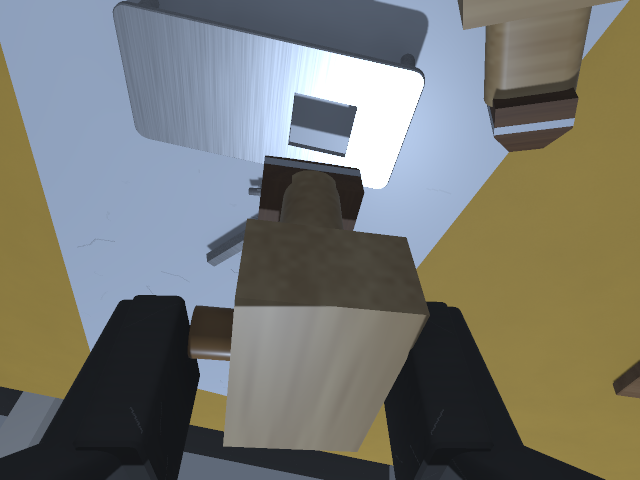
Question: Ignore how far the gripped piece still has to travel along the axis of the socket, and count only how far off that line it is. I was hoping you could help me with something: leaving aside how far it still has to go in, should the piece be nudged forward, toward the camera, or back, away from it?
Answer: back
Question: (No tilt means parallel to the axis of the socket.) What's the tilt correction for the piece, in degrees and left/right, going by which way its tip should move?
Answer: 8.5° right
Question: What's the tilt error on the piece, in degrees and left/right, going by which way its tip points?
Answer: 8.5° left
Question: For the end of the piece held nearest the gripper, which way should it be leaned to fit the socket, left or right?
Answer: left
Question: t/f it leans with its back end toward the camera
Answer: true
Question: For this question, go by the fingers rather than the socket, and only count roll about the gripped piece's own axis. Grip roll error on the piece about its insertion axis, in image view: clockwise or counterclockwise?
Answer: clockwise
